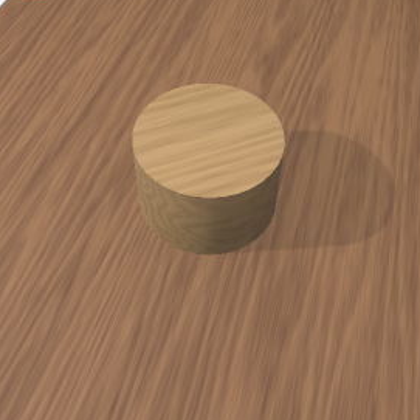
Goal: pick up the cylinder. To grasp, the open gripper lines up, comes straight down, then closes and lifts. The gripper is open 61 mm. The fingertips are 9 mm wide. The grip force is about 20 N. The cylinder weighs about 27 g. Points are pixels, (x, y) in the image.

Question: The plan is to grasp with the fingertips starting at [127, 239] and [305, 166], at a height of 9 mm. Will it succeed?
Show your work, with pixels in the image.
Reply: Way in: clear.
The fingers overlap it by 19 mm from their tips.
Width at the pads: 42 mm
Once gripped, the pads press on it about 15° from head-on.
Weight: about 27 g
Center of mass: [207, 165], 10 mm horizontally from the middle of where it's gripped
The pads can hold that.
Answer: Yes
